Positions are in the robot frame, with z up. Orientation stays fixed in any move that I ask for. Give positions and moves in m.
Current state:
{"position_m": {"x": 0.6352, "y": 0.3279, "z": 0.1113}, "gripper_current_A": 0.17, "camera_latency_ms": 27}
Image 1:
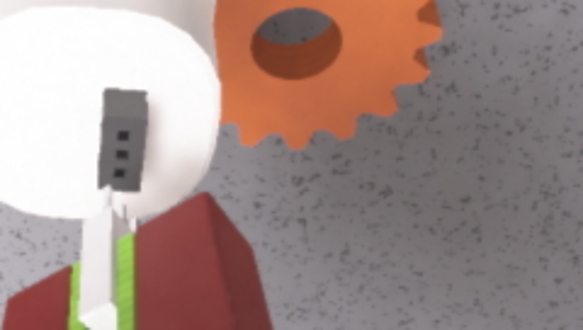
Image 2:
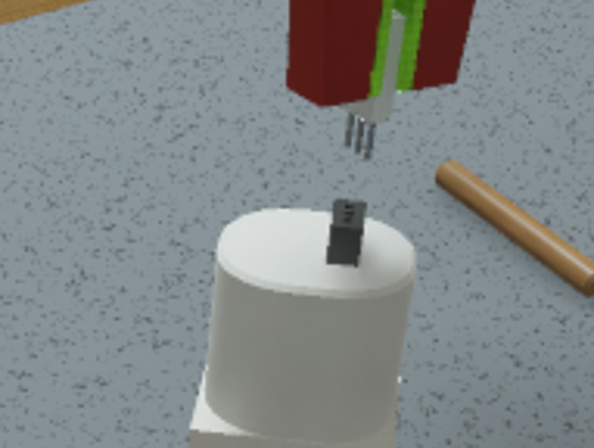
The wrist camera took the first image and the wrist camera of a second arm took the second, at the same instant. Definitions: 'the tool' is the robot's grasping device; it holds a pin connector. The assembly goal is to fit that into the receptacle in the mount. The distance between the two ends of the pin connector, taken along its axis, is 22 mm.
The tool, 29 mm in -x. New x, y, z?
{"x": 0.6062, "y": 0.3279, "z": 0.1113}

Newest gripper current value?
0.17 A
